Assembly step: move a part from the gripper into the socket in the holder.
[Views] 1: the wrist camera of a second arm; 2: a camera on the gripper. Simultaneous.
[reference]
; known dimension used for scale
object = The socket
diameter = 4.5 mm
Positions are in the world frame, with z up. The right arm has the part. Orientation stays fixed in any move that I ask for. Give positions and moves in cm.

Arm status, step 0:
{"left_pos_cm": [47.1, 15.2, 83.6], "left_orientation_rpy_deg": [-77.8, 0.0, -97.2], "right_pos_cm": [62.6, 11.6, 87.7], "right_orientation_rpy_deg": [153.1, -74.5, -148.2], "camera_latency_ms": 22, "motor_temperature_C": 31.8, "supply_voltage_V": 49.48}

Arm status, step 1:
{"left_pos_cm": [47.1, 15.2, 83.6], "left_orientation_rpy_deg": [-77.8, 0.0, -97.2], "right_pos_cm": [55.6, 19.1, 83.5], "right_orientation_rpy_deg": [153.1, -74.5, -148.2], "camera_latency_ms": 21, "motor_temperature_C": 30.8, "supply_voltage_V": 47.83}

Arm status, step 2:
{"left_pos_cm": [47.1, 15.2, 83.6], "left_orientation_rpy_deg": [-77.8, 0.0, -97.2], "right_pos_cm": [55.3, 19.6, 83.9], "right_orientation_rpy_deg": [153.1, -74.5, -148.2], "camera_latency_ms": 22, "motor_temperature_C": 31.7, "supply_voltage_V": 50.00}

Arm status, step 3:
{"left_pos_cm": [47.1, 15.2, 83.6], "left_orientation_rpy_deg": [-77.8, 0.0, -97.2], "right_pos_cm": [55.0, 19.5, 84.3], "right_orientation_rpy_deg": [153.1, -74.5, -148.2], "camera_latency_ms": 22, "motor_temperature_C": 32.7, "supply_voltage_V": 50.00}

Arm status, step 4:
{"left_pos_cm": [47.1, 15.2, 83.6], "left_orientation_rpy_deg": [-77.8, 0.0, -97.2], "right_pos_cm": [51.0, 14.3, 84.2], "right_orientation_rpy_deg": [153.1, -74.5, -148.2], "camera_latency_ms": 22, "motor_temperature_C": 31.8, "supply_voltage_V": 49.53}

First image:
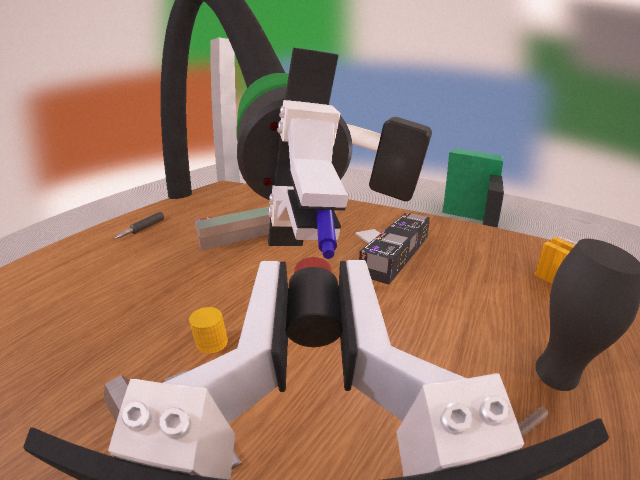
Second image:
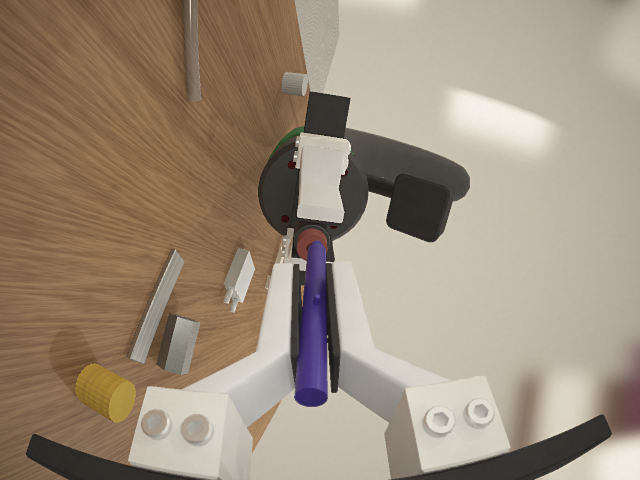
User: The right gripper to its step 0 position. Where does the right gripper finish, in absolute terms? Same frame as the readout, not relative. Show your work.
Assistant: Now at [51.0, 14.3, 84.2]
Move by [11.6, -2.7, 3.5]
x: 51.0 + 11.6 = 62.6
y: 14.3 - 2.7 = 11.6
z: 84.2 + 3.5 = 87.7
So: [62.6, 11.6, 87.7]
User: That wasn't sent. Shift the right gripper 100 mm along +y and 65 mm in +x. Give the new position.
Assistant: [57.5, 24.3, 84.2]
